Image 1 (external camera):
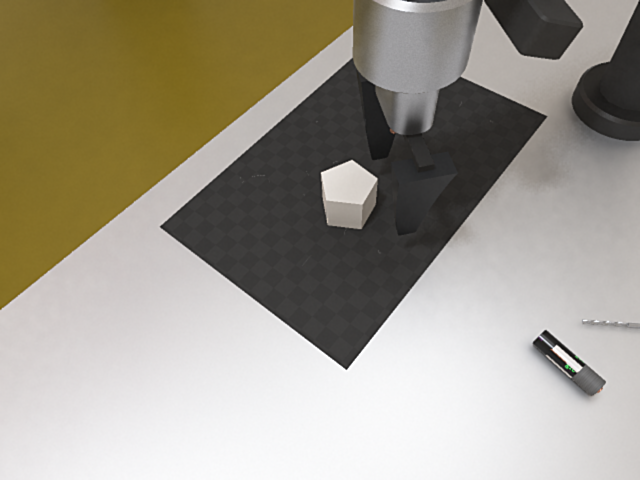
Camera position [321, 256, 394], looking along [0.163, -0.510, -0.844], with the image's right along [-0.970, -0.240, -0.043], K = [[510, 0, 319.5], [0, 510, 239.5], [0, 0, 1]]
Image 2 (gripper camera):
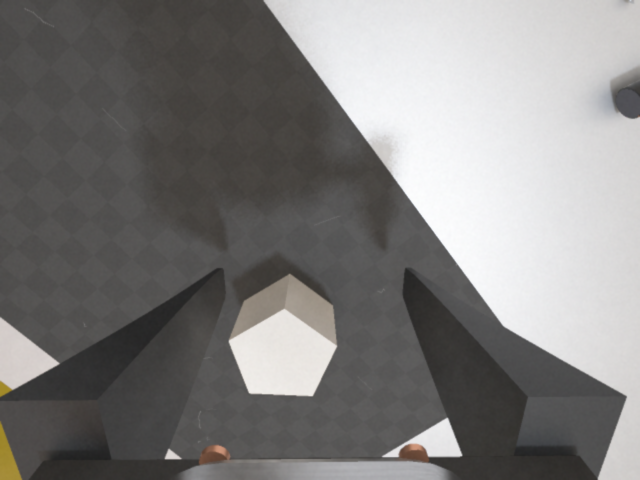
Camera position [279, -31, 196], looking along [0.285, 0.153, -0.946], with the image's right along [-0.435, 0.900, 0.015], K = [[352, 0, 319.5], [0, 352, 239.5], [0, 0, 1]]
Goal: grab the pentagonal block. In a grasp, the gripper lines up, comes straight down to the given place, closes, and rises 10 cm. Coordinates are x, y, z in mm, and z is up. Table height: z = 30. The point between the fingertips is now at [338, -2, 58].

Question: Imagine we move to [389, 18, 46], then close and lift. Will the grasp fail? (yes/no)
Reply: no

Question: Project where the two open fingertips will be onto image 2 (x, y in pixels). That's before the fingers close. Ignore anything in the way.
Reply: [232, 367] and [382, 366]

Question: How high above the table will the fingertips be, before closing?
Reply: 16 mm
